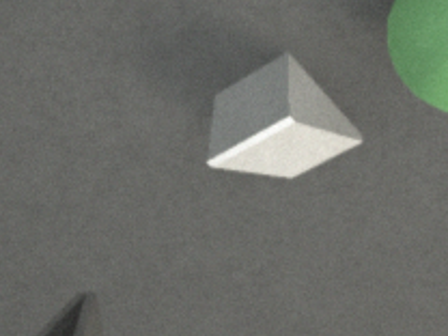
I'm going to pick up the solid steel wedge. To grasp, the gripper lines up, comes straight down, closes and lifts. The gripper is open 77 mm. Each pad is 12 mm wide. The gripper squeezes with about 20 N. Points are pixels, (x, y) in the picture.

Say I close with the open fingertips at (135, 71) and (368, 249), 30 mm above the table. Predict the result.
The fingers miss it, and close on air.
